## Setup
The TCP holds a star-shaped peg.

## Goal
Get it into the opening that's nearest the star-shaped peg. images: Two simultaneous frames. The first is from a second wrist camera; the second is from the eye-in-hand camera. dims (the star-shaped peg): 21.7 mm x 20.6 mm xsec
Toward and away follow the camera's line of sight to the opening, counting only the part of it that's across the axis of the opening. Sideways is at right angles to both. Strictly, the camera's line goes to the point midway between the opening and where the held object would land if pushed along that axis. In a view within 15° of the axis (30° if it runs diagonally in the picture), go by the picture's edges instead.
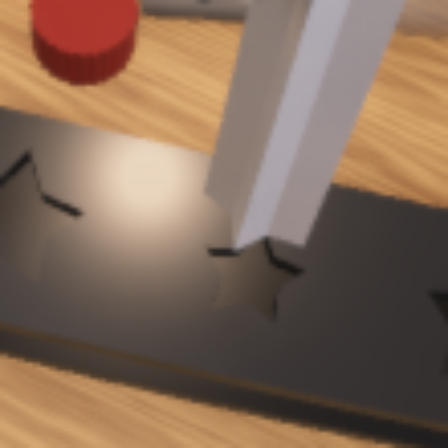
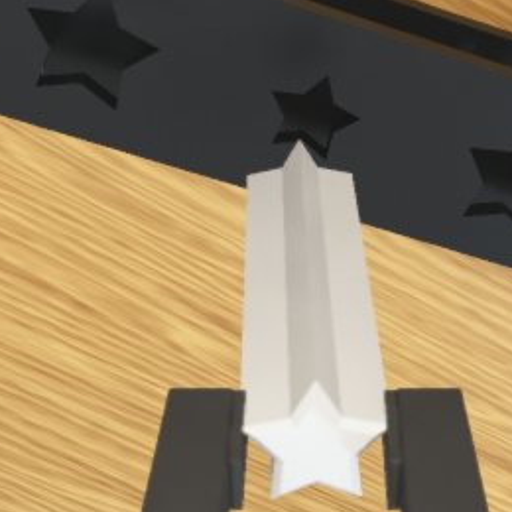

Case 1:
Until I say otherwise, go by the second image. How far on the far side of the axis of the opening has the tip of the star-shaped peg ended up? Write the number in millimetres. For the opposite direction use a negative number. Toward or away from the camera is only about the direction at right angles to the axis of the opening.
-1.9

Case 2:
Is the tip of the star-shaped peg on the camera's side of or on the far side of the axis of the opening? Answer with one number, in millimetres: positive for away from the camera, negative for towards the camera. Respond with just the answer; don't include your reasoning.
-1.9

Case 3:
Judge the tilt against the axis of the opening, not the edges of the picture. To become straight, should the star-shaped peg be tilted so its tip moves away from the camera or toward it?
It should be tilted so its tip moves toward the camera.

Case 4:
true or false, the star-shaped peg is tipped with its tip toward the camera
false

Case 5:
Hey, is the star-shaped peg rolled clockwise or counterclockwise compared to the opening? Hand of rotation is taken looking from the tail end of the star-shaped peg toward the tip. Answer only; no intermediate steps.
counterclockwise

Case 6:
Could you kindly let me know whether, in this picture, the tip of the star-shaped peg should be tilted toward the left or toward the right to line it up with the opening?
The tip should be tilted toward the right.
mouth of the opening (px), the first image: [252, 274]
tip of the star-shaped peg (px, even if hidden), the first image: [260, 207]
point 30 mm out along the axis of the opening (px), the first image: [269, 229]
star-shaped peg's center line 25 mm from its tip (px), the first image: [280, 148]
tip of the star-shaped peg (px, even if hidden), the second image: [299, 187]
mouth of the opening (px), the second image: [311, 118]
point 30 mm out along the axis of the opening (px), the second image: [311, 178]
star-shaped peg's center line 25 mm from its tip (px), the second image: [303, 240]
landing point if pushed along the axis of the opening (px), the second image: [301, 110]
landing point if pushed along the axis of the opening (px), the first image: [240, 266]
